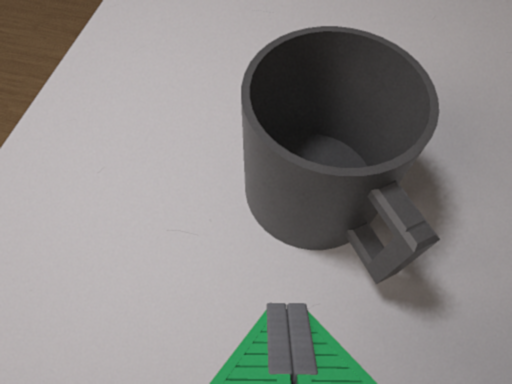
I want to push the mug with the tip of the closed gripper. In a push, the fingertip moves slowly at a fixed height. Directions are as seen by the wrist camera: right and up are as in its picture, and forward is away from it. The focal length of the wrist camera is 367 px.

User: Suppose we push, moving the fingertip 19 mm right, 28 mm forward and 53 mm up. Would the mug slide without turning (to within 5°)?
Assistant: Yes.

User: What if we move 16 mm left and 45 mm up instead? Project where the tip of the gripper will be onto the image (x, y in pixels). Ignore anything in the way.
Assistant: (235, 184)

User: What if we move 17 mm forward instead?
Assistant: (281, 306)
